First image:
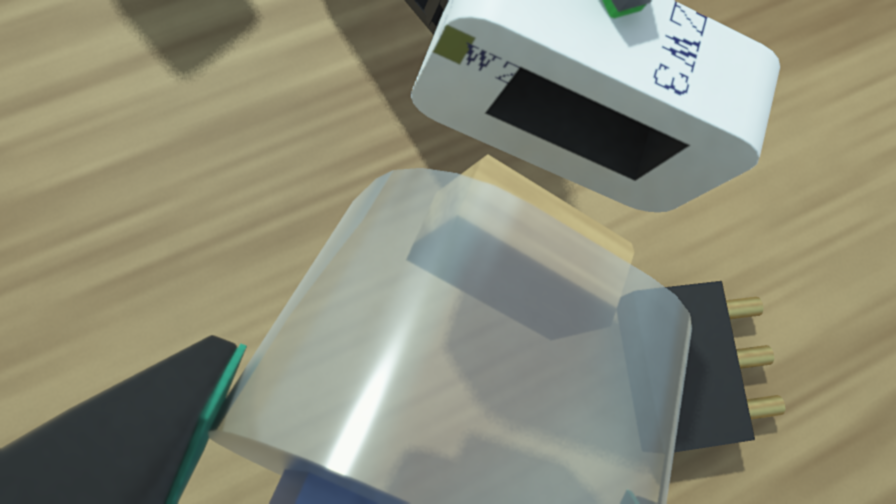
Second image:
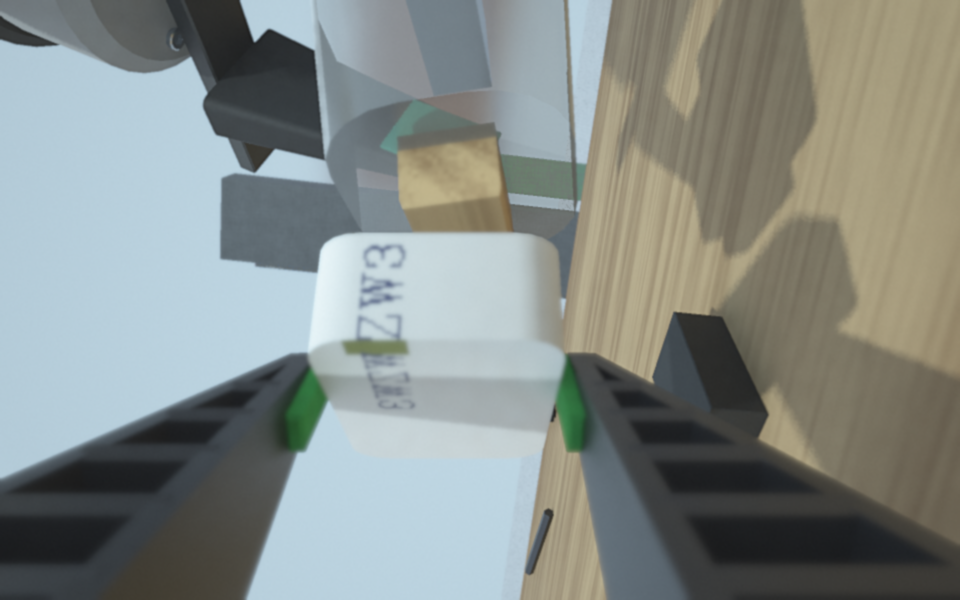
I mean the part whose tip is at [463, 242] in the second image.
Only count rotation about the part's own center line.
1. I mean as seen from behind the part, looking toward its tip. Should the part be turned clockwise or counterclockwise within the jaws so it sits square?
counterclockwise

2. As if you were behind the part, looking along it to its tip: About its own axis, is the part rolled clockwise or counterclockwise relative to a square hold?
clockwise

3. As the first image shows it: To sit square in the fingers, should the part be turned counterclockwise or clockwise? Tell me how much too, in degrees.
8 degrees counterclockwise
